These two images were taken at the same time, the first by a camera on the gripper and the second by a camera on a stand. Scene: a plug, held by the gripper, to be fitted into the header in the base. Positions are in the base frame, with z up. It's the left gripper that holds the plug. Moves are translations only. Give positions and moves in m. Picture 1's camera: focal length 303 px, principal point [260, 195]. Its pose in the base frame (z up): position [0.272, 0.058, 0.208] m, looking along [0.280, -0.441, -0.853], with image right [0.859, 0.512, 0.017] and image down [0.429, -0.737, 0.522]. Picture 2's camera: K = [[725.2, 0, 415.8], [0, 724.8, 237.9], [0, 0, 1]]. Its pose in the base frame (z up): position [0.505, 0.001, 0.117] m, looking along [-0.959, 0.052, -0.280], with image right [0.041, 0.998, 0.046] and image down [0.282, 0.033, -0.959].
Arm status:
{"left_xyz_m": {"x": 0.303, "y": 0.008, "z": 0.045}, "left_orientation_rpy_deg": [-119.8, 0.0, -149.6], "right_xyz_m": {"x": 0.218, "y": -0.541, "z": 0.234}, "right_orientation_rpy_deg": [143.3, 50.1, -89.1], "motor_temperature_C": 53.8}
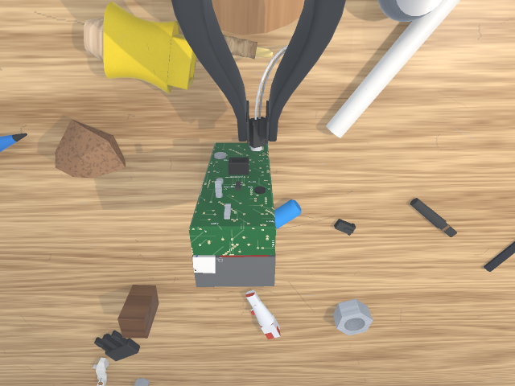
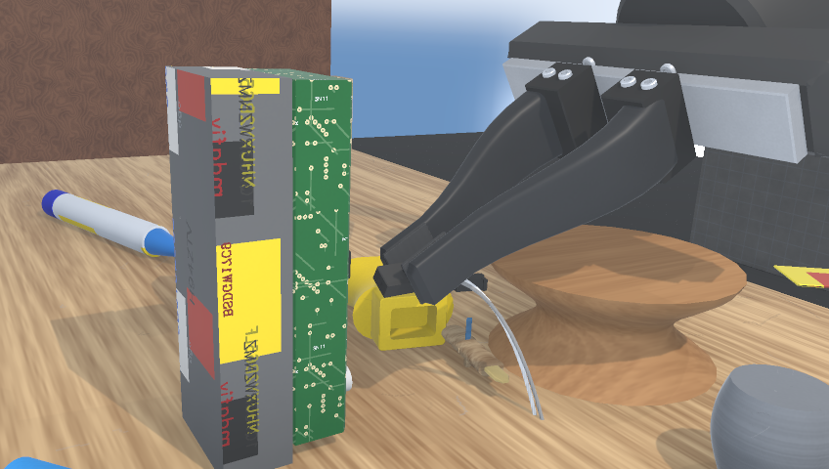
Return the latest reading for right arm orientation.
[143.3, 50.1, -89.1]
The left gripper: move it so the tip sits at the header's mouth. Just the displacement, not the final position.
{"x": -0.006, "y": -0.011, "z": 0.005}
